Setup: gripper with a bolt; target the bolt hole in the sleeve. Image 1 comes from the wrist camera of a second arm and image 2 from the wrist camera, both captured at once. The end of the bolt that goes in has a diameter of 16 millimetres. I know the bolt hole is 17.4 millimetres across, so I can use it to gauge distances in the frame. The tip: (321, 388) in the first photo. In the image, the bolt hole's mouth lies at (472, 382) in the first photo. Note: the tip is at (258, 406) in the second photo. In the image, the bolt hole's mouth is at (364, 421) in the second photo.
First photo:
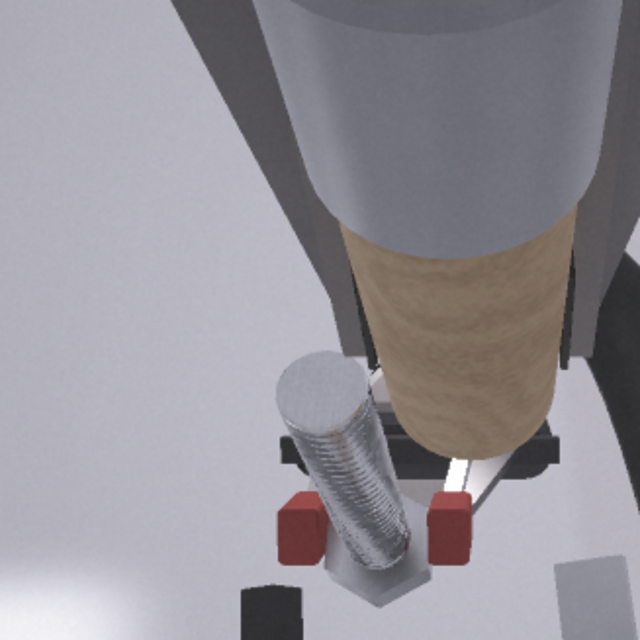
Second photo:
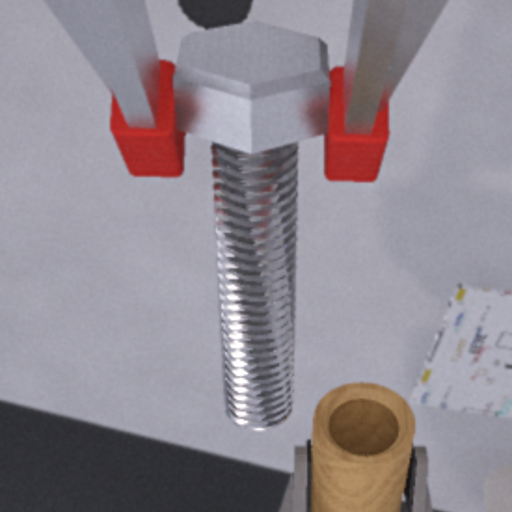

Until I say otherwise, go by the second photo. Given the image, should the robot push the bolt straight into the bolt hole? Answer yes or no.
No. Tilt the bolt's tail end 4 deg nearer to the camera, pivoting on its tip. Shift the bolt 25.0 mm to the right and 5.6 mm further from the camera. Then push it straight in.
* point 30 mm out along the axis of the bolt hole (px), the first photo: (477, 453)
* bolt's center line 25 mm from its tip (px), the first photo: (345, 452)
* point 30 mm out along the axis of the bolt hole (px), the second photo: (374, 336)
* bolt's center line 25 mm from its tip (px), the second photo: (257, 324)
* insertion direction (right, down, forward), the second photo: [-0.07, 0.73, 0.68]
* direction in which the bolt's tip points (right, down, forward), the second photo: [-0.06, 0.77, 0.63]
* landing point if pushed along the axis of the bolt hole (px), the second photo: (259, 435)
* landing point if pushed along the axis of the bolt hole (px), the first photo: (308, 358)

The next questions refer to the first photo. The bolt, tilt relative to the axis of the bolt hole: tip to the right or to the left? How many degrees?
1 deg right

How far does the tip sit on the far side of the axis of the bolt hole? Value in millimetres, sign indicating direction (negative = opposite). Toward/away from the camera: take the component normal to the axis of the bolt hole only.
11.3
